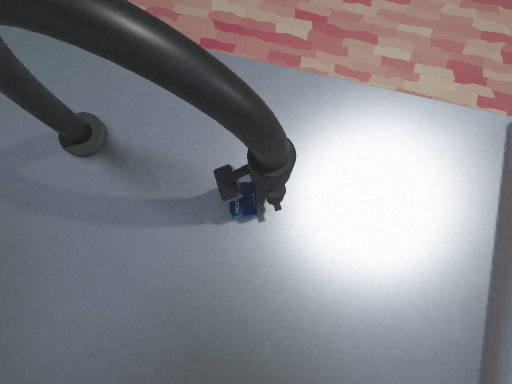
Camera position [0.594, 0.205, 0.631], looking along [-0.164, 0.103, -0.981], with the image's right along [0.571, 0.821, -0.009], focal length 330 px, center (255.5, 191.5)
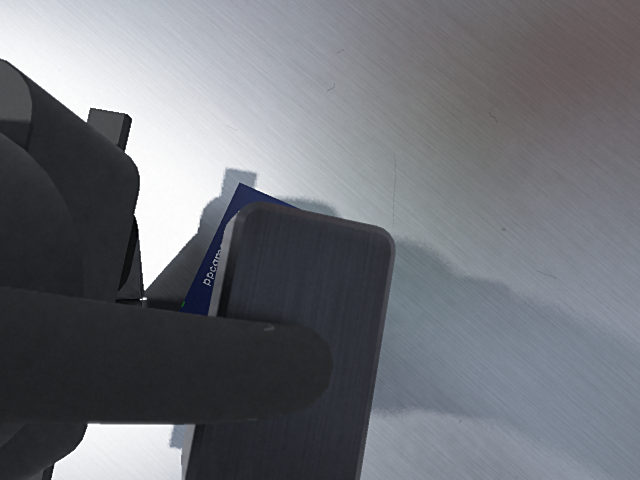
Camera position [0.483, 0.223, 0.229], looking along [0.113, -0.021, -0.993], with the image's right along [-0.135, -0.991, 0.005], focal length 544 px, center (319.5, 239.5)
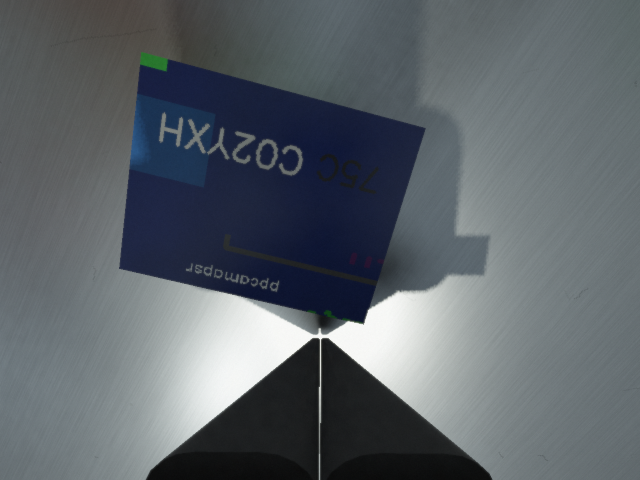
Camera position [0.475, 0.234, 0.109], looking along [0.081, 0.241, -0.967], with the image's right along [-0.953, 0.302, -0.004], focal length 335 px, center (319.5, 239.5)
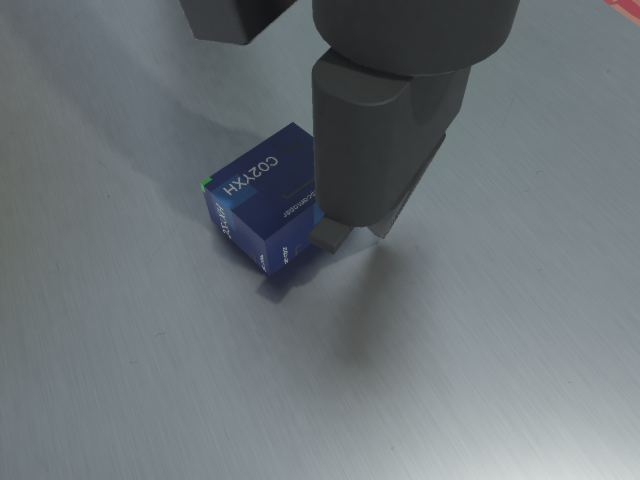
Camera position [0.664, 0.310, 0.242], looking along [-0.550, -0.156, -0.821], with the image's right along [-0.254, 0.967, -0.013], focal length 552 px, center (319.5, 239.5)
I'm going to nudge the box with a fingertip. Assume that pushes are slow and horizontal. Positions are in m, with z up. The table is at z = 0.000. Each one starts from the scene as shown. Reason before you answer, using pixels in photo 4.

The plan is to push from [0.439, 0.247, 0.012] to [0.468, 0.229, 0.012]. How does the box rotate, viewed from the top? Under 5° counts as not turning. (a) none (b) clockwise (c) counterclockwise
Center of mass: [281, 196]
Path: [319, 135] to [275, 166]
Looking along the push, its line passes 0.021 m right of the center of mass.
Pushing on the right turns it counterclockwise.
Answer: c

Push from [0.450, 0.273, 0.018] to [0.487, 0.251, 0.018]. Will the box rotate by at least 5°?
Center of mass: [281, 196]
Path: [359, 150] to [303, 192]
Looking along the push, its line passes 0.007 m left of the center of mass.
Pushing on the left turns it clockwise.
Answer: Yes

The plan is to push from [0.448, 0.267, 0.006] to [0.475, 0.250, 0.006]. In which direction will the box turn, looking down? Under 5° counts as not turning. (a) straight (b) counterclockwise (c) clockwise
Center of mass: [281, 196]
Path: [347, 160] to [307, 189]
The line of the push goes through the center of mass.
That leaves almost no lever to turn it.
Answer: a

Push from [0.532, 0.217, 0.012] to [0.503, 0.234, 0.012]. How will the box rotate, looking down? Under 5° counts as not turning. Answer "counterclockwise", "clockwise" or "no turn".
Center of mass: [281, 196]
Path: [213, 254] to [263, 215]
The line of the push goes through the center of mass.
That leaves almost no lever to turn it.
Answer: no turn

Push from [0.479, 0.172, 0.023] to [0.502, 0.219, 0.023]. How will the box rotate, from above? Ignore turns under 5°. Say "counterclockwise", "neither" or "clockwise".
Center of mass: [281, 196]
Path: [168, 147] to [234, 195]
Looking along the push, its line passes 0.020 m right of the center of mass.
Pushing on the right turns it counterclockwise.
Answer: counterclockwise

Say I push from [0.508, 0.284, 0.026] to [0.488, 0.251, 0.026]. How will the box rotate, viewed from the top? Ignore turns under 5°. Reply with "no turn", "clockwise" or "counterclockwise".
Center of mass: [281, 196]
Path: [356, 227] to [301, 182]
Looking along the push, its line passes 0.008 m right of the center of mass.
Pushing on the right turns it counterclockwise.
Answer: counterclockwise
